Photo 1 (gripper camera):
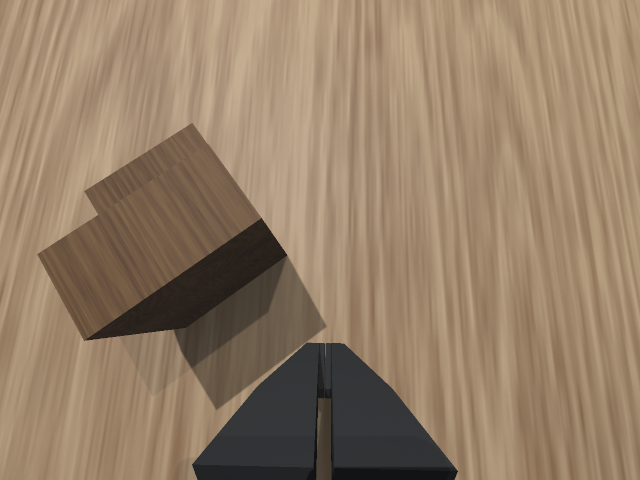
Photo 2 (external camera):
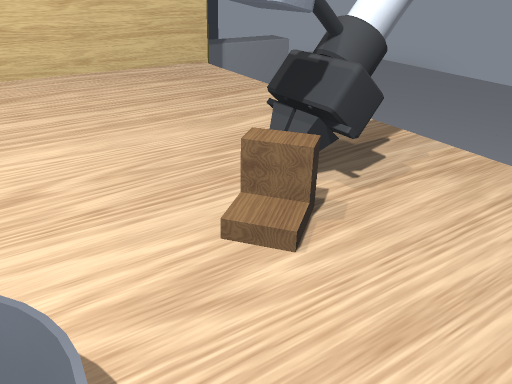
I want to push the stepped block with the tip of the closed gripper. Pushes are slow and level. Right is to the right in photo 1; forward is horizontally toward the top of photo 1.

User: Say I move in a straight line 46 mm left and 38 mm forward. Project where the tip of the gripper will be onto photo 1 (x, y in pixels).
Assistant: (218, 255)

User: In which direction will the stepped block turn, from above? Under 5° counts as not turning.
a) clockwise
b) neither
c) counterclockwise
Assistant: b

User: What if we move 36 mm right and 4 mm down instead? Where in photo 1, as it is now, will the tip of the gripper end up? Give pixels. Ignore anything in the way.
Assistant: (412, 346)
